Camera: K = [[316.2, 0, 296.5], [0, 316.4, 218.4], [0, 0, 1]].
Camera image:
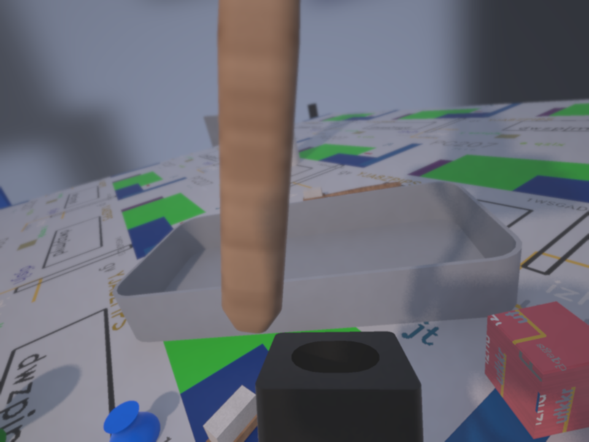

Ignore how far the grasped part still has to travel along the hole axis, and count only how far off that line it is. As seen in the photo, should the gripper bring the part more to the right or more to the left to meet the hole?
It should bring it more to the right.
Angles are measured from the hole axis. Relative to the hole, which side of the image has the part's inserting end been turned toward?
Left
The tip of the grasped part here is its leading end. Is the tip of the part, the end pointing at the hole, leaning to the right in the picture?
No
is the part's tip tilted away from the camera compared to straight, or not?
yes
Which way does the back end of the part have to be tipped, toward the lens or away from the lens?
Away from the lens
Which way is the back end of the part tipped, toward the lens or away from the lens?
Toward the lens
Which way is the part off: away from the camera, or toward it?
toward
